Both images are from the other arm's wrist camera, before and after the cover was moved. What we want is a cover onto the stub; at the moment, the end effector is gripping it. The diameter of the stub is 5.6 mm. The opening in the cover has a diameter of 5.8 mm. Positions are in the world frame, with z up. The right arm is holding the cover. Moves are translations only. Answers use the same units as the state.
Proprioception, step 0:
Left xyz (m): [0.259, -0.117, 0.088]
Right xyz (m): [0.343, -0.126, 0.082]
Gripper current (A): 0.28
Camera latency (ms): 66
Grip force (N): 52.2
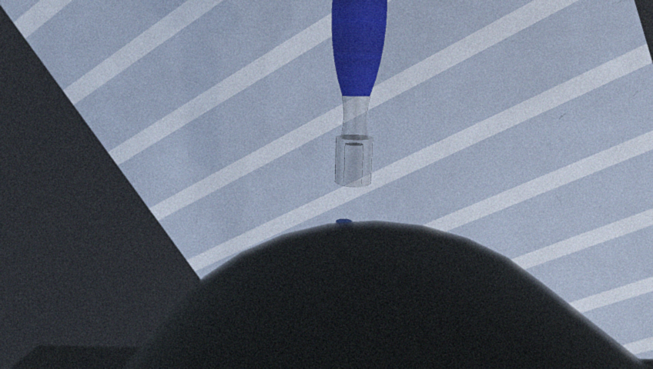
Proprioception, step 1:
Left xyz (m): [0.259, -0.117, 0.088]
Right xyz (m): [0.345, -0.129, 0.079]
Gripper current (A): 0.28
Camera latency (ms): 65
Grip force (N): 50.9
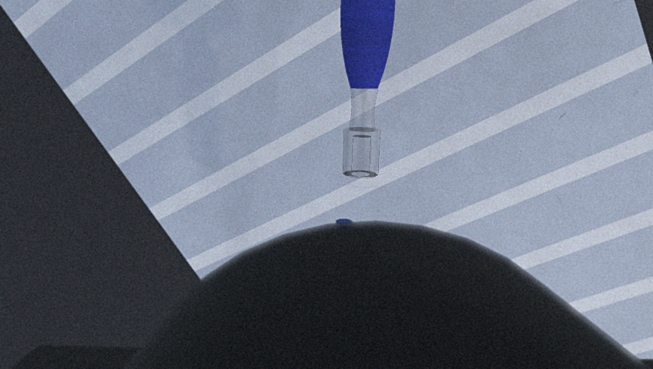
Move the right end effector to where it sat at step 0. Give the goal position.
[0.343, -0.126, 0.082]
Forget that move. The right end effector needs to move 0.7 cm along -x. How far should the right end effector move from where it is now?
[-0.007, 0.000, 0.000]
